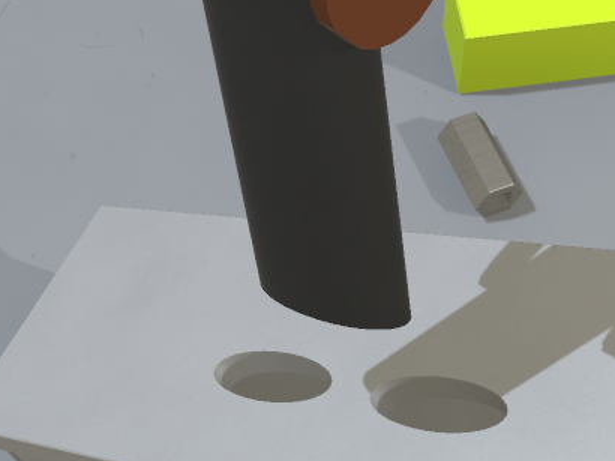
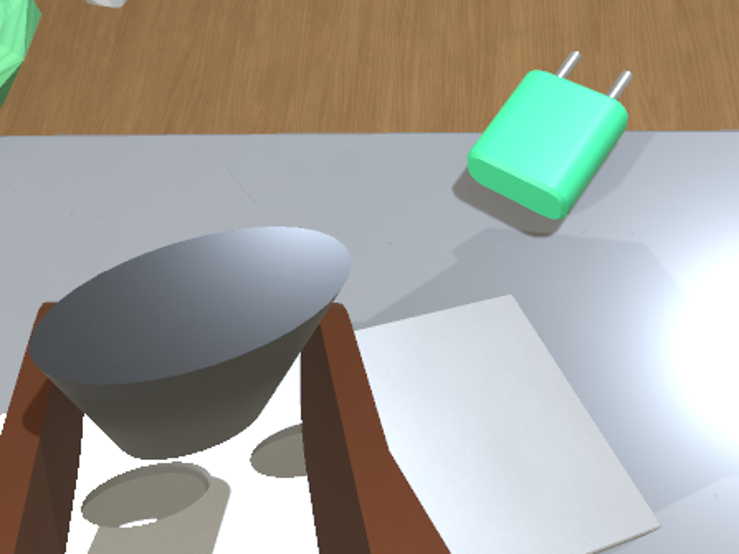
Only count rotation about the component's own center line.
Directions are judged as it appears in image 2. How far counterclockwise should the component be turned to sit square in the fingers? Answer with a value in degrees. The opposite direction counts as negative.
-18
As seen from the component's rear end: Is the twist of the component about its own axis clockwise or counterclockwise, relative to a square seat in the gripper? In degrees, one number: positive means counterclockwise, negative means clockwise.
18
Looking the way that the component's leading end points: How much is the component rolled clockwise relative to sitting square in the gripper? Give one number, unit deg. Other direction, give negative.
-18
